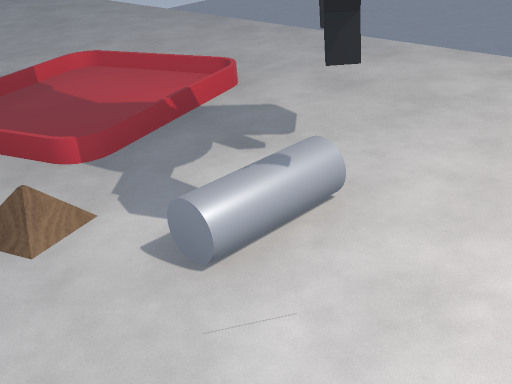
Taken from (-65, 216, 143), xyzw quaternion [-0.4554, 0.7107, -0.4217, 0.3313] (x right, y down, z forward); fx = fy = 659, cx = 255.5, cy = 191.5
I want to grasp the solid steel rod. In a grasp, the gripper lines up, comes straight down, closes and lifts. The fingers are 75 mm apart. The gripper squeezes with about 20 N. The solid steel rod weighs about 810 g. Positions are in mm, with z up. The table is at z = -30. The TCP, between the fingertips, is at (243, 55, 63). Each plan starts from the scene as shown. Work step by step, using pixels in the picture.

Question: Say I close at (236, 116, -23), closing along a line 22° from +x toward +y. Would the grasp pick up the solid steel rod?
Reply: Open fingertips: (206, 203) and (300, 243)
Their height above the table: 7 mm
Way in: clear.
The fingers overlap it by 30 mm from their tips.
Width at the pads: 36 mm
Once gripped, the pads press on it head-on.
Weight: about 810 g
Center of mass: (261, 195), 10 mm horizontally from the middle of where it's gripped
The pads can hold that.
Answer: Yes

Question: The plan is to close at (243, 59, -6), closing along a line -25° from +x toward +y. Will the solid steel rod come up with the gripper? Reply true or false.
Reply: Open fingertips: (341, 193) and (334, 141)
Their height above the table: 24 mm
Way in: clear.
The fingers overlap it by 12 mm from their tips.
They meet a corner or a slope.
That's too steep for friction to hold.
Answer: false

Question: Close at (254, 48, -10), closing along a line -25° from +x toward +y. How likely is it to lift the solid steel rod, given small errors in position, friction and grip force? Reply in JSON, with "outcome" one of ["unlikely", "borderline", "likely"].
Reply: Open fingertips: (349, 187) and (341, 137)
Their height above the table: 20 mm
Way in: clear.
The fingers overlap it by 13 mm from their tips.
They only catch its edge, so the first finger pushes it aside.
Answer: {"outcome": "unlikely"}
